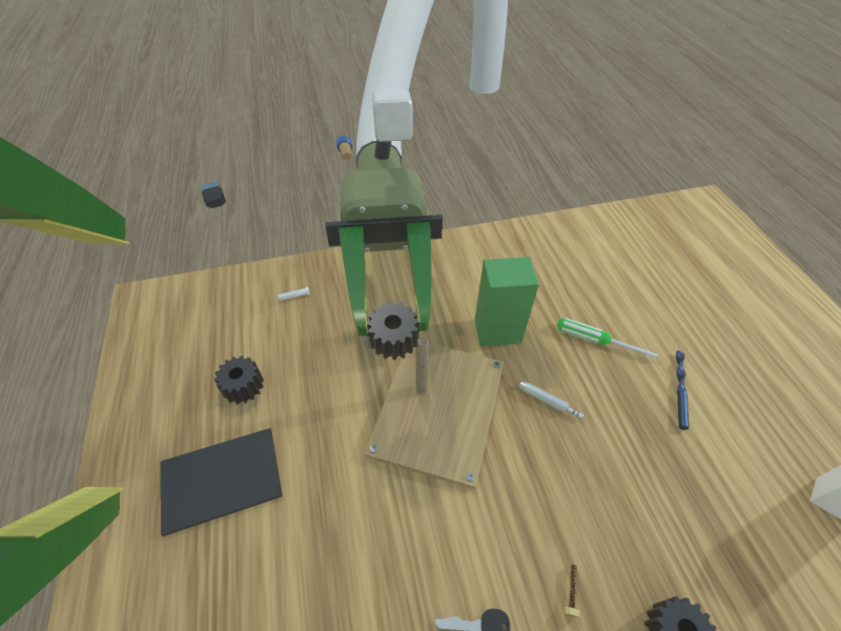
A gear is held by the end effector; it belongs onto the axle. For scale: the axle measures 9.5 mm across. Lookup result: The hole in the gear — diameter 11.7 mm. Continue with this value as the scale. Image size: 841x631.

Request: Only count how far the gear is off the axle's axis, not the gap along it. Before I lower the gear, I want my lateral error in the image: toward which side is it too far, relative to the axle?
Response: The left.

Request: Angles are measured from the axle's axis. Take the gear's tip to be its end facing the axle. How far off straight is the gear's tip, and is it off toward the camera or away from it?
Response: 4°, away from the camera

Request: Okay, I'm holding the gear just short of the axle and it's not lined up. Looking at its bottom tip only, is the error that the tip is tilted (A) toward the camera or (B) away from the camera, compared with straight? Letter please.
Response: B

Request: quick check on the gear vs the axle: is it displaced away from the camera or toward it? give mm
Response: toward the camera, 2 mm

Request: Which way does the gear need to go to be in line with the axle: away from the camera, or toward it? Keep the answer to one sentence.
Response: It needs to go away from the camera.
